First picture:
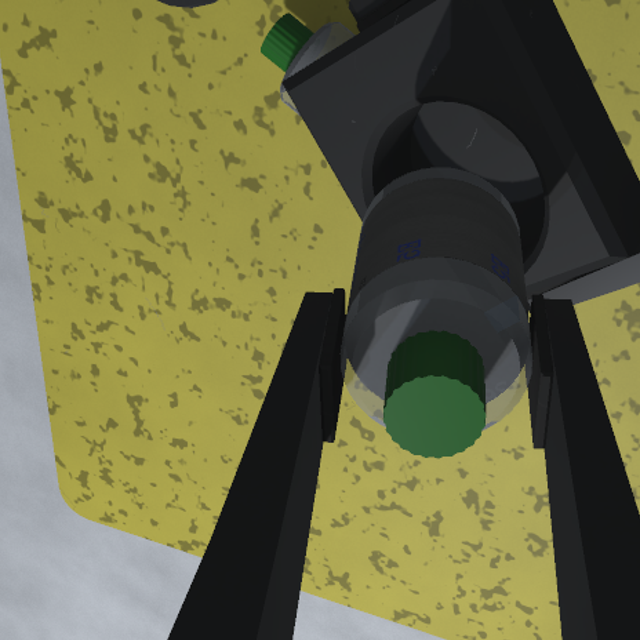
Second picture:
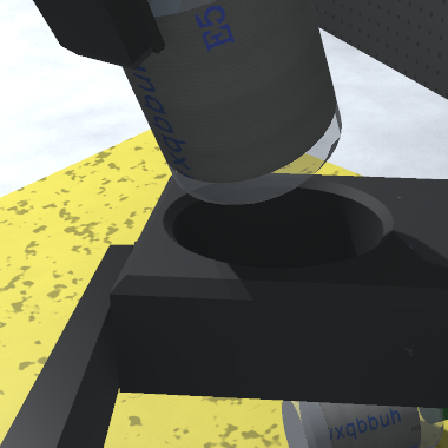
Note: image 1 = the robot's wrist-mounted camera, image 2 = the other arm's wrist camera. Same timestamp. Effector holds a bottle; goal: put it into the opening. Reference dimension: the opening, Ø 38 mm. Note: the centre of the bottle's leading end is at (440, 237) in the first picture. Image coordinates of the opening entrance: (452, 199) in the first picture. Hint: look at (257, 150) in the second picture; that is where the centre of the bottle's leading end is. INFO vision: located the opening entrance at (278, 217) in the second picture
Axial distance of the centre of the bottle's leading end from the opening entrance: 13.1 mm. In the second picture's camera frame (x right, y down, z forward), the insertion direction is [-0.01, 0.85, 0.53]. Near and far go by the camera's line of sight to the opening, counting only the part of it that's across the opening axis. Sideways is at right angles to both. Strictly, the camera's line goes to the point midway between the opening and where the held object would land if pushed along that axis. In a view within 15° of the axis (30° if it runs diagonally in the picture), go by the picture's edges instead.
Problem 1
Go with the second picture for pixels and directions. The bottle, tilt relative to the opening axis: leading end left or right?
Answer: Right
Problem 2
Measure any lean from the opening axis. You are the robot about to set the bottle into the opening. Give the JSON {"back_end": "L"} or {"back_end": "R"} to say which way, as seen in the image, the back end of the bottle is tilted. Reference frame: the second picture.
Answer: {"back_end": "L"}
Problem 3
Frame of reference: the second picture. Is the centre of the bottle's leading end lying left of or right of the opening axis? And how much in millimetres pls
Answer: 3.6 mm left
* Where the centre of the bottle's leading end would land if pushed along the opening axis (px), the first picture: (469, 210)
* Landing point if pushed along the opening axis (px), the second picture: (258, 221)
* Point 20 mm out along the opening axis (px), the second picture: (279, 106)
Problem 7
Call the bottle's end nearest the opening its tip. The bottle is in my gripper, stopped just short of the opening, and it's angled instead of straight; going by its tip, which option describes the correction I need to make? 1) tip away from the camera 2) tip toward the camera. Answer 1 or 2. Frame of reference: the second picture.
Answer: 2
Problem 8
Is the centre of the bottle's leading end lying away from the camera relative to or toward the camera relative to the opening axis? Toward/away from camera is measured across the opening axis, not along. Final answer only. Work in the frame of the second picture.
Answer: Toward
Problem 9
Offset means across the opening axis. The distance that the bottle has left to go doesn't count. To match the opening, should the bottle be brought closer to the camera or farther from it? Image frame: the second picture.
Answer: Farther
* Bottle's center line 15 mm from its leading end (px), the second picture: (232, 76)
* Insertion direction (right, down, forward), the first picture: [0.46, -0.53, 0.71]
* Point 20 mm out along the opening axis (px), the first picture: (404, 241)
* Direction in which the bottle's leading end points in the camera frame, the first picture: [0.03, -0.59, 0.80]
